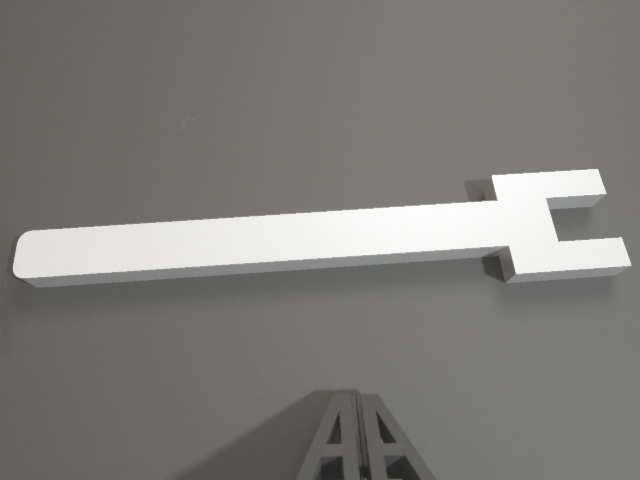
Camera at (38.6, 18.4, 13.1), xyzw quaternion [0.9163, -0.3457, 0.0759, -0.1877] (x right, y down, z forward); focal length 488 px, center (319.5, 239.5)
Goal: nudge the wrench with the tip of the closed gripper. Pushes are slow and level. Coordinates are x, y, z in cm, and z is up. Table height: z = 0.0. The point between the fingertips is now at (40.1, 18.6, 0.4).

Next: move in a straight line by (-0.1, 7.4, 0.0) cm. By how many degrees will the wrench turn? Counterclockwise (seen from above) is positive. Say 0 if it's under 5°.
-14
